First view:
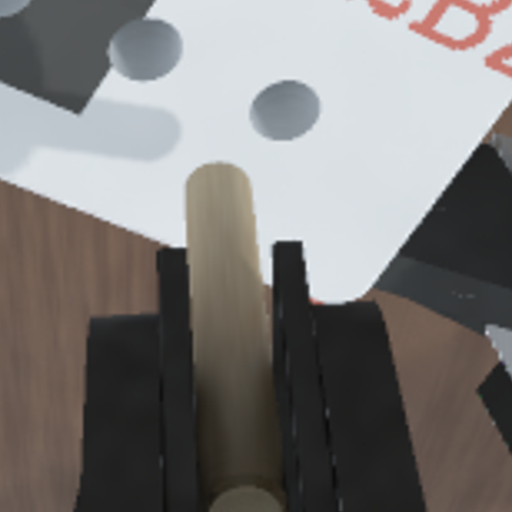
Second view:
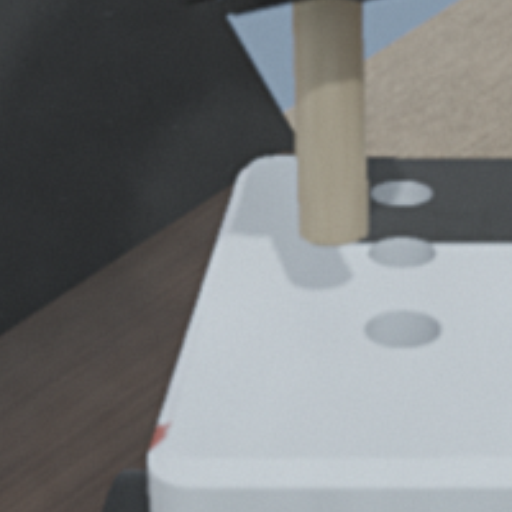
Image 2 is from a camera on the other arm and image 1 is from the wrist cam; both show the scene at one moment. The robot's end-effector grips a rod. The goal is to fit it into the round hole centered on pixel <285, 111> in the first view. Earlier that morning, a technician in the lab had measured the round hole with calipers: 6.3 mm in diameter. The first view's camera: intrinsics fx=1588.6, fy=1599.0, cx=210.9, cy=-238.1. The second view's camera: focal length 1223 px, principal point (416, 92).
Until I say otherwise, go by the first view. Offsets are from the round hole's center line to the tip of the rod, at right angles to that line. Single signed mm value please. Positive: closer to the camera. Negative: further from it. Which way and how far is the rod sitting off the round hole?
-1.0

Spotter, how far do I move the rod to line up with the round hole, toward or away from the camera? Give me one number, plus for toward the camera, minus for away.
+1.0 mm

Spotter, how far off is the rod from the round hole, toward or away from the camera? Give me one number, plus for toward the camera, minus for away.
-1.0 mm

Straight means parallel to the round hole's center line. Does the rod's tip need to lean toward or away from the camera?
It needs to lean toward the camera.

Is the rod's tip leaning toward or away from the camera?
It's leaning away from the camera.

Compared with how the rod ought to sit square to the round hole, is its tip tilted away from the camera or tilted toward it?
Away from the camera

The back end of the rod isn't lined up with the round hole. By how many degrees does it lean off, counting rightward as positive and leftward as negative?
-4.8°

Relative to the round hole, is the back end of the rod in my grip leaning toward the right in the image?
No

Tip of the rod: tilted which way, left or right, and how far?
4.8° to the right

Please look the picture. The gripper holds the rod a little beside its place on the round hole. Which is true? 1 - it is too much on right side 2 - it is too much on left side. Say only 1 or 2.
2

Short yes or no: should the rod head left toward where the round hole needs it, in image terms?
No

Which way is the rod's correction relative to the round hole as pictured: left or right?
Right
